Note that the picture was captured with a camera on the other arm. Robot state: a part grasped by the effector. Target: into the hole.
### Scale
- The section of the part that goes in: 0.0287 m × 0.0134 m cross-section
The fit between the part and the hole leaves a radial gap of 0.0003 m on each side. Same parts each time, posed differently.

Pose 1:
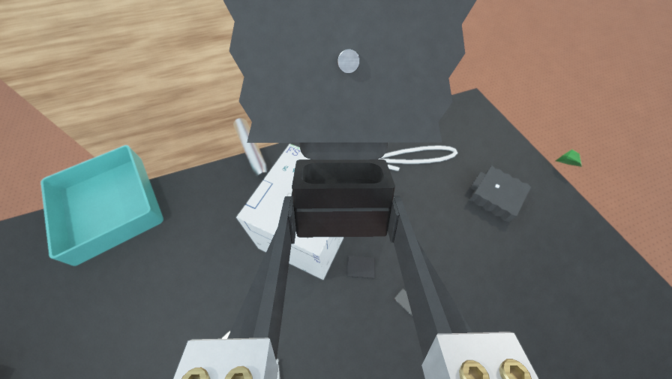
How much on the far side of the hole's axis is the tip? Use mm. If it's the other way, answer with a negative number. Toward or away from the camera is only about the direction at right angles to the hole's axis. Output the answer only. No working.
0
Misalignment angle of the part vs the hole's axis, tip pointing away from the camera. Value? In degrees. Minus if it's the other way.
0
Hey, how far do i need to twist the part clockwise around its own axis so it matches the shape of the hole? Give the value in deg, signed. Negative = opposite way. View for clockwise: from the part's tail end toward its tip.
0
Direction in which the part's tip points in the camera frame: [-0.01, 0.81, 0.58]

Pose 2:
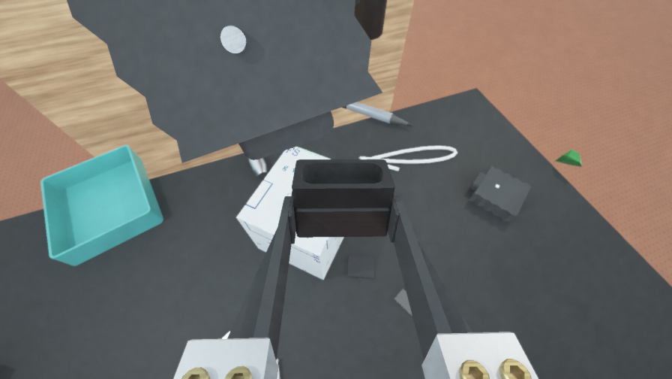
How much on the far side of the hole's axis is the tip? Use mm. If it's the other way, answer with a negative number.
-5
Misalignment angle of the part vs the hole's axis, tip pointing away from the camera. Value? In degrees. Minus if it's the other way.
-2
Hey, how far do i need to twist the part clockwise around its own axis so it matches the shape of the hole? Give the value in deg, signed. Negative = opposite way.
2
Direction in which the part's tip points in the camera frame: [0.31, 0.77, 0.55]
